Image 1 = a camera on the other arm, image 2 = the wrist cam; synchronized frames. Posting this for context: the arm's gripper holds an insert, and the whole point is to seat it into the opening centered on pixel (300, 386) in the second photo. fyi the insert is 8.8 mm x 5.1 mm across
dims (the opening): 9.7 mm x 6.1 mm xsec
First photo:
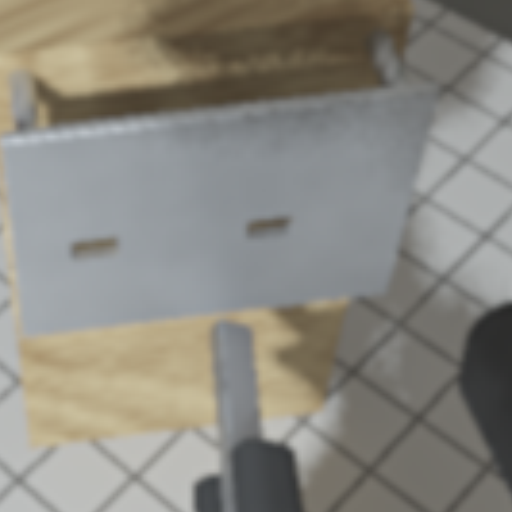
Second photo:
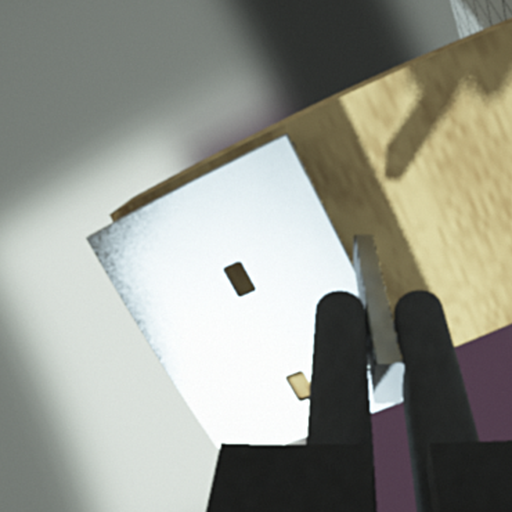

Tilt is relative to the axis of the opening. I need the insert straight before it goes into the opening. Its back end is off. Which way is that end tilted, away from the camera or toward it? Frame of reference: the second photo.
Away from the camera.
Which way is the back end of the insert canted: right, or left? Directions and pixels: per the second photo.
It's canted right.
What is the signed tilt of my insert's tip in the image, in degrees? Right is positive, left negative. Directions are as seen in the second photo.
-6°
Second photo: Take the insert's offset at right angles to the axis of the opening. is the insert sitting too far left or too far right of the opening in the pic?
too far right
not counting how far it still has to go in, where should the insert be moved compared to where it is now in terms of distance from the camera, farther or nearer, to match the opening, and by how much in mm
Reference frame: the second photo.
farther, 43.2 mm
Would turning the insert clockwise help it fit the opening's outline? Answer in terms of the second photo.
No.
